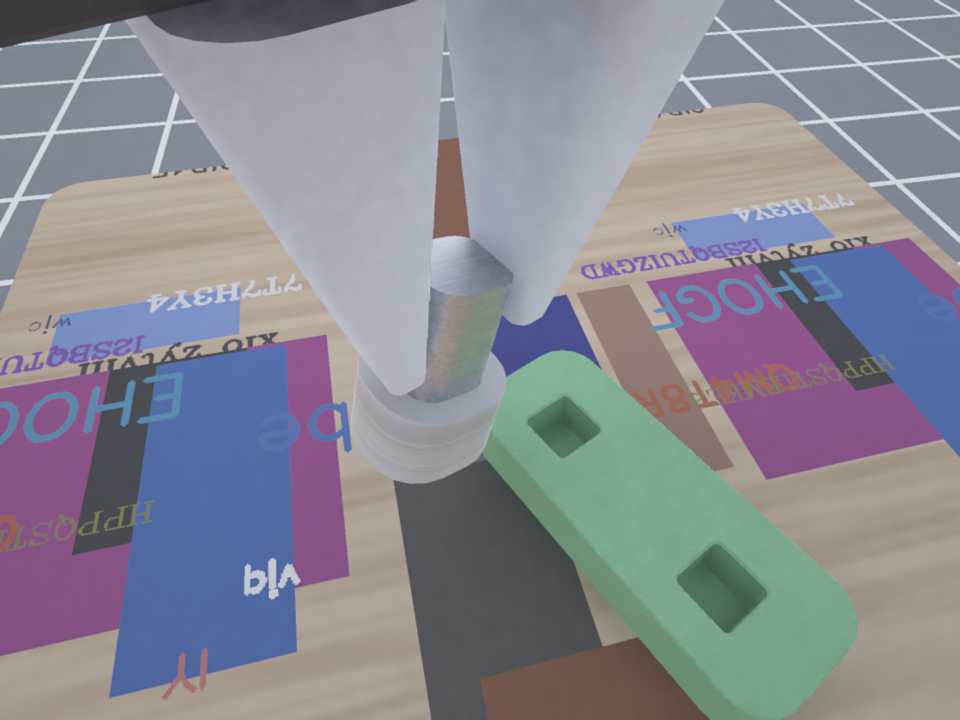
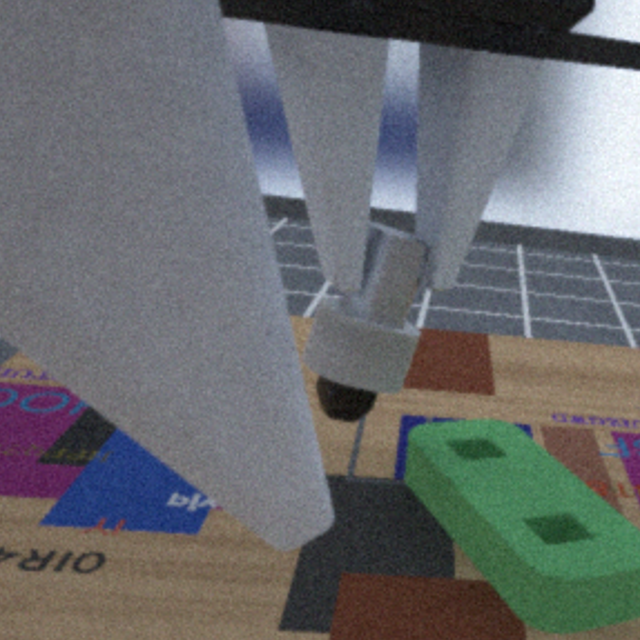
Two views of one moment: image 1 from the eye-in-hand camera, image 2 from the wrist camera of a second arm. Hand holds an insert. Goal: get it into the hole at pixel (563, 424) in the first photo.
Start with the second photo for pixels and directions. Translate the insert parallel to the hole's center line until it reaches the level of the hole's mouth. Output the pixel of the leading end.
[335, 450]
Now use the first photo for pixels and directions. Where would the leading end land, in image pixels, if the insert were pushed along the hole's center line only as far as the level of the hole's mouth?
[414, 489]
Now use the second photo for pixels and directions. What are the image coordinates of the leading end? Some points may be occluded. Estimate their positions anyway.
[337, 415]
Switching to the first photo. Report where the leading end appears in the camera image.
[411, 467]
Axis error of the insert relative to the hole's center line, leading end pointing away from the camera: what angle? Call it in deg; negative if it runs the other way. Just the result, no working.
-10
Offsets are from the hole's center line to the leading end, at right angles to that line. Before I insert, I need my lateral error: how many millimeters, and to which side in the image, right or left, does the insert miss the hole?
29.2 mm, left
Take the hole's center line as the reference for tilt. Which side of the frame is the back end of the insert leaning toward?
Right
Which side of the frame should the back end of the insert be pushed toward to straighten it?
Left
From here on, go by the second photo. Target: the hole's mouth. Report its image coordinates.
[476, 448]
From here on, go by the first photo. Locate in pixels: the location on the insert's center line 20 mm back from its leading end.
[429, 389]
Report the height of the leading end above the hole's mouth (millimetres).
8.7 mm
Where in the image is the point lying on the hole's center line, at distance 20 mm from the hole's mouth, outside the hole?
[576, 364]
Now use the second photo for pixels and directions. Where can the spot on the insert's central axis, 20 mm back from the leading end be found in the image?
[365, 334]
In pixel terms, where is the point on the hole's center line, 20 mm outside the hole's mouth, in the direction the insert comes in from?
[484, 370]
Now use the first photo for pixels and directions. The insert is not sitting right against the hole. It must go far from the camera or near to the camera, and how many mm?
Far from the camera, by 16.4 mm.
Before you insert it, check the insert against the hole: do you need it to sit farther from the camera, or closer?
Farther
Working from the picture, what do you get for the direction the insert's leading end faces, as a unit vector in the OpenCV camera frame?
[-0.22, 0.74, 0.64]
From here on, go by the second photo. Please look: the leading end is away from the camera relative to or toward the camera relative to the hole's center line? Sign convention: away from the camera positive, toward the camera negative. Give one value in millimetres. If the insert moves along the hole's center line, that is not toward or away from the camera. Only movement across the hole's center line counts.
-7.3
